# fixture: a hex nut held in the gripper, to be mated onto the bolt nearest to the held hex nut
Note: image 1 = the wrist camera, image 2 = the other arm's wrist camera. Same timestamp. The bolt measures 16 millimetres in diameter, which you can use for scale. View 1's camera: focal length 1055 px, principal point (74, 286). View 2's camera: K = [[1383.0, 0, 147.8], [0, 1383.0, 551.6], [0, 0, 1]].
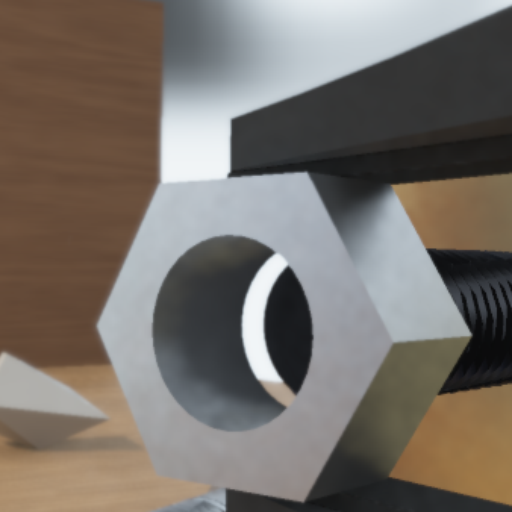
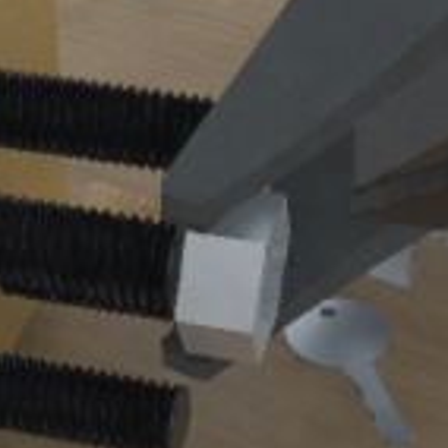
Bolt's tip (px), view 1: (328, 327)
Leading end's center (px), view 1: (315, 328)
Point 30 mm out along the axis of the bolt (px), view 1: (112, 339)
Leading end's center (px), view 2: (196, 268)
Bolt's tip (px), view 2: (182, 266)
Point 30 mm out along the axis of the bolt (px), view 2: (351, 294)
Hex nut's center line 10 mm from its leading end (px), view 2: (251, 277)
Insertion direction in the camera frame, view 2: [-0.96, -0.20, 0.20]
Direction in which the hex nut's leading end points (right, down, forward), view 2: [-0.96, -0.20, 0.19]
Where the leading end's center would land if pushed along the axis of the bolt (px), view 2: (182, 266)
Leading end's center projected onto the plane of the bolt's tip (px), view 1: (329, 327)

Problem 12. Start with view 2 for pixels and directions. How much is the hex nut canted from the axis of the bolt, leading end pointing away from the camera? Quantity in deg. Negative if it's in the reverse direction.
0

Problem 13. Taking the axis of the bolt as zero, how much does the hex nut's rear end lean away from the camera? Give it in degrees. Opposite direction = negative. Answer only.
0

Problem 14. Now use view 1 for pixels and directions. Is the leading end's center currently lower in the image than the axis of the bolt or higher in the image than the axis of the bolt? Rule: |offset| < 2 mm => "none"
none
